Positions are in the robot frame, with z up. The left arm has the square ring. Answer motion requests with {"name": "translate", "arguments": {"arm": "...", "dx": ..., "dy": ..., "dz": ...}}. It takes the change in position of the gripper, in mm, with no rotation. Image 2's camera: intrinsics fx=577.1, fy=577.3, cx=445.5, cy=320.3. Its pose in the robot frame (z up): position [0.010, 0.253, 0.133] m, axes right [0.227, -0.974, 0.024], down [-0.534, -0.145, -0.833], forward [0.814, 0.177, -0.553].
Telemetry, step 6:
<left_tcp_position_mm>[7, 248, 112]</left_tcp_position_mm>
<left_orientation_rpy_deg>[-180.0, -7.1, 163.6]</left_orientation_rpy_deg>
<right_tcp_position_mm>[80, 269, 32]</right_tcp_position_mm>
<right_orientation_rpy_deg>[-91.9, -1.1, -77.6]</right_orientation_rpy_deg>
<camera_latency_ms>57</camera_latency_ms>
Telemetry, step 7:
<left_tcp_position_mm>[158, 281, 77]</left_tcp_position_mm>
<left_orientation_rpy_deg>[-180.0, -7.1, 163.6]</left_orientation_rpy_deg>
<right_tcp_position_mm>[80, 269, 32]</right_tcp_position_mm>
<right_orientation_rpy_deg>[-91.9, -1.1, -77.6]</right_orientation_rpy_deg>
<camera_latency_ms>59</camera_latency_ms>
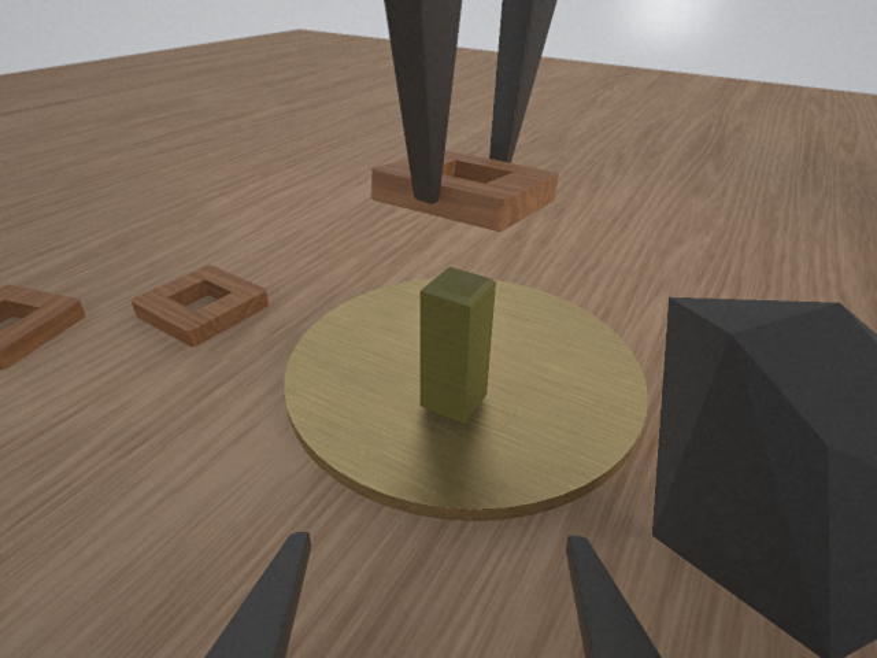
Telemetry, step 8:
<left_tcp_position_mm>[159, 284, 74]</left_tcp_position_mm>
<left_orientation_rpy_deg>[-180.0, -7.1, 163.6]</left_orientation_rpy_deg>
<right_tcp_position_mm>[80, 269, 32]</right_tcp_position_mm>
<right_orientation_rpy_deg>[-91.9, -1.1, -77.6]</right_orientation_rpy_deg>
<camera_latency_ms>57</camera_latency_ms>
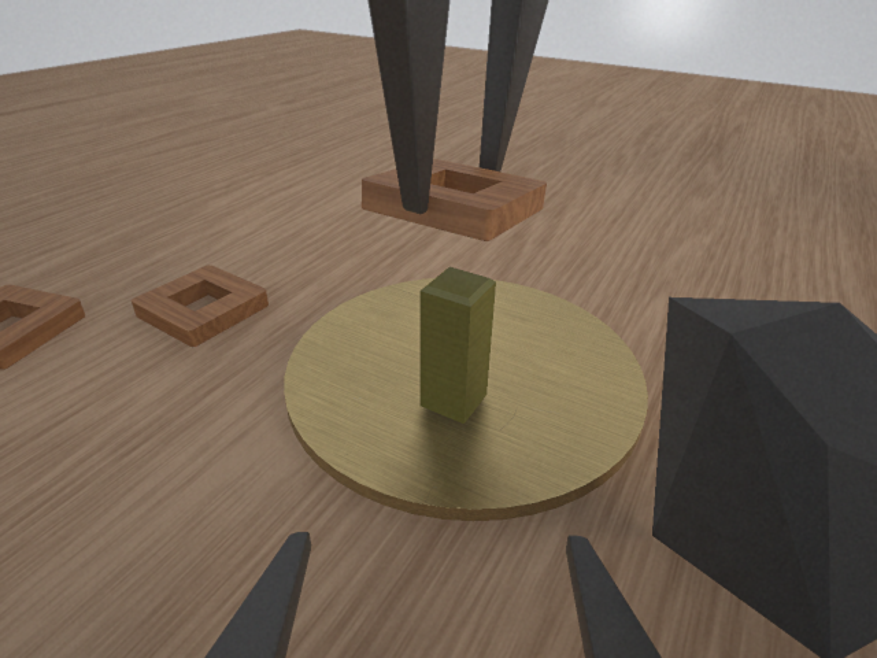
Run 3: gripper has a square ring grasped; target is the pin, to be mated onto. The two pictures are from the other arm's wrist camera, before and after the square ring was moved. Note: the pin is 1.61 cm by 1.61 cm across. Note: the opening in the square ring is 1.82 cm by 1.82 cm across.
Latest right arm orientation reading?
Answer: [-91.9, -1.1, -77.6]

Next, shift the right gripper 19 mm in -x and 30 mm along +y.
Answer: {"name": "translate", "arguments": {"arm": "right", "dx": -19, "dy": 30, "dz": 0}}
